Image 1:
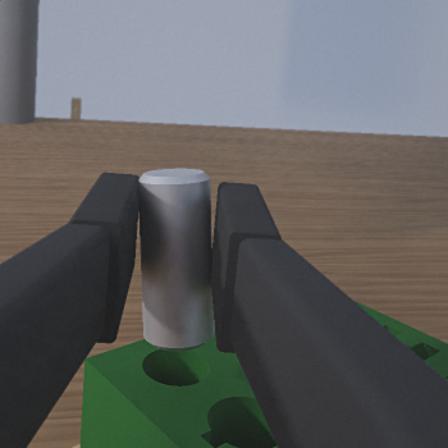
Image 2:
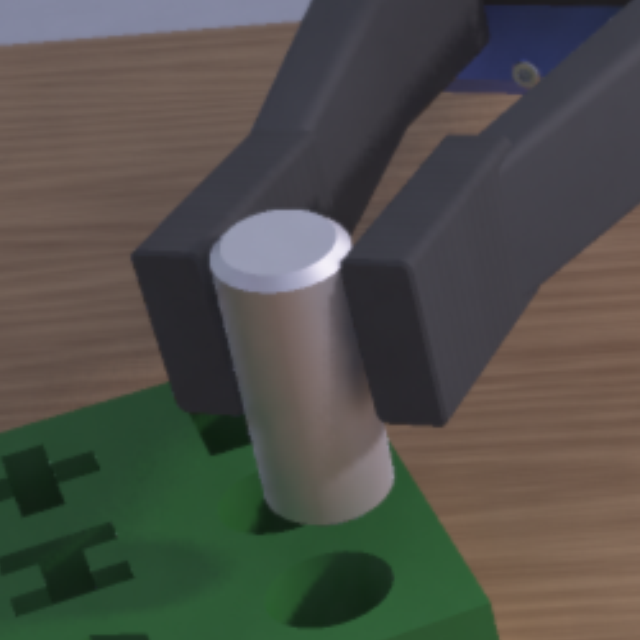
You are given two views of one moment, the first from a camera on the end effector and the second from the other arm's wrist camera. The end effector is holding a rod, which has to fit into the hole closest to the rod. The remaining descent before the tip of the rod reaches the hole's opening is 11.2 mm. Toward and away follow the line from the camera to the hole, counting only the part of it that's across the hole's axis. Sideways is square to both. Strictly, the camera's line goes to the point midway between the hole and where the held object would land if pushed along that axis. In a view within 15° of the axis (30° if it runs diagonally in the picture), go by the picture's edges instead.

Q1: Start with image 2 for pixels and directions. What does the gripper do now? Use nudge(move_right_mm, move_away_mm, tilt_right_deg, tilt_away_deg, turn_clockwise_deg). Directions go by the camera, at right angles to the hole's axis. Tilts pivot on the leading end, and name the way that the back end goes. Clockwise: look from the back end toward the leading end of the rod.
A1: nudge(-3.6, -5.7, -3, 8, 0)

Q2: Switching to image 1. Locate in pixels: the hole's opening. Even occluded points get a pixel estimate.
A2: (176, 366)

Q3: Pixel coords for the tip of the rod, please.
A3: (179, 338)

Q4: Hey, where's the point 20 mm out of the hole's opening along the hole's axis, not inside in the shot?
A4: (182, 291)

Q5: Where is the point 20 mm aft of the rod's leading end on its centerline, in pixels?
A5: (176, 256)

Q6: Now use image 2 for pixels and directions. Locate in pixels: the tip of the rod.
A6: (330, 490)

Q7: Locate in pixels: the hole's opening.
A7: (329, 589)

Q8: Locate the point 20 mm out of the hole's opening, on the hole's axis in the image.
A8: (293, 464)

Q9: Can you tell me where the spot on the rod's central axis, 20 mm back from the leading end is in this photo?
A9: (305, 371)

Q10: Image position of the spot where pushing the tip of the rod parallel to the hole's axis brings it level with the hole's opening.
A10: (349, 559)

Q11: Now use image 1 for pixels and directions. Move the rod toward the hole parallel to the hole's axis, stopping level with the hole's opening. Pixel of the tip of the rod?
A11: (175, 381)

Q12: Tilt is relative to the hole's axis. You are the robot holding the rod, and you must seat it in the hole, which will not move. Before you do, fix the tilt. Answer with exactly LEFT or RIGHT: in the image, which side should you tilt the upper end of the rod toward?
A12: RIGHT
